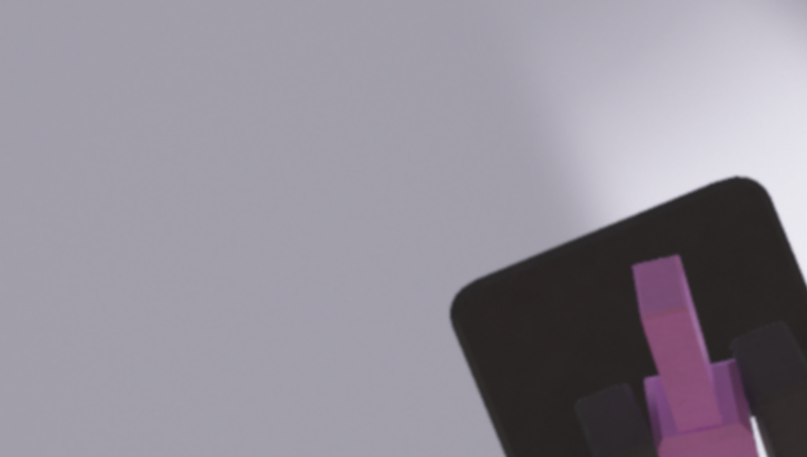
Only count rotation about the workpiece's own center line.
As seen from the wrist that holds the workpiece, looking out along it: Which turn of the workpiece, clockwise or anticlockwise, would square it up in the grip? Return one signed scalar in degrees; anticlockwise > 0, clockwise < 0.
-11

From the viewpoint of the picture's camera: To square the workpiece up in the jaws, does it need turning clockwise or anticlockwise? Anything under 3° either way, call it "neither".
Anticlockwise

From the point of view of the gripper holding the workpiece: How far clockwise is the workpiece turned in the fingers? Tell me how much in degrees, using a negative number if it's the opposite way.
-11

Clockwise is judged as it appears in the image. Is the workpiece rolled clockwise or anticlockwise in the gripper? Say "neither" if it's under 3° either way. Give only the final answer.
Clockwise
